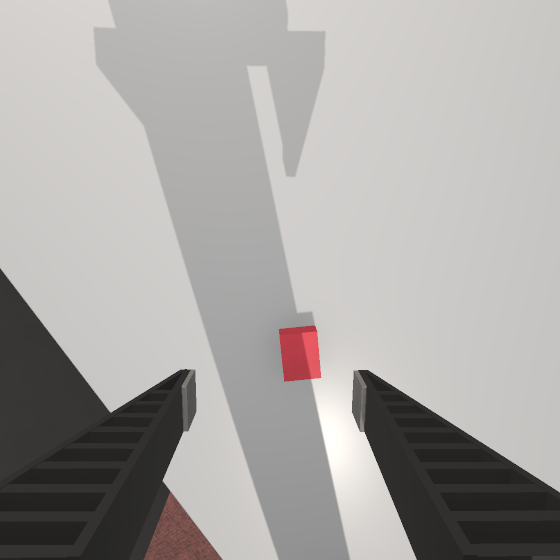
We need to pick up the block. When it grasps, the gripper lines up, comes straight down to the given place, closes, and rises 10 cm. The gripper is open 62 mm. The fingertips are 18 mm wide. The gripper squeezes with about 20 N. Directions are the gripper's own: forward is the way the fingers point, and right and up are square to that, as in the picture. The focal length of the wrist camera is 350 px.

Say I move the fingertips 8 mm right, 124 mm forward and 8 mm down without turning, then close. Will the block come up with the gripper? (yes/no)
no
